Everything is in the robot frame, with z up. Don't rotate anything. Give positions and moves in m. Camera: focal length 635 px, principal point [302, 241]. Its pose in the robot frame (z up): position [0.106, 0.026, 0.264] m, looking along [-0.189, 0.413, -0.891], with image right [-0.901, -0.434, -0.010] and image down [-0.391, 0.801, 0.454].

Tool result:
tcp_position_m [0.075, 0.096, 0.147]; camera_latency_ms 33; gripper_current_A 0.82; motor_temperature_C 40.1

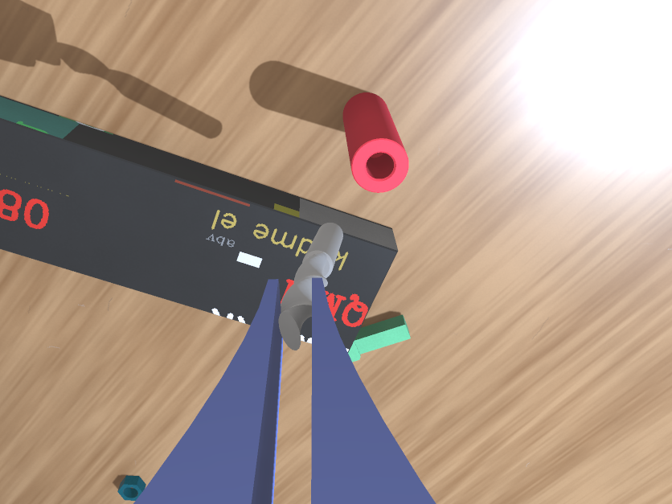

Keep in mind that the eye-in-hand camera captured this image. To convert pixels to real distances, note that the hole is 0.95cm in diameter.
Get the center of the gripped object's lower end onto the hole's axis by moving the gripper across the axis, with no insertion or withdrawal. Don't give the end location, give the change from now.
[-0.006, -0.025, 0.000]
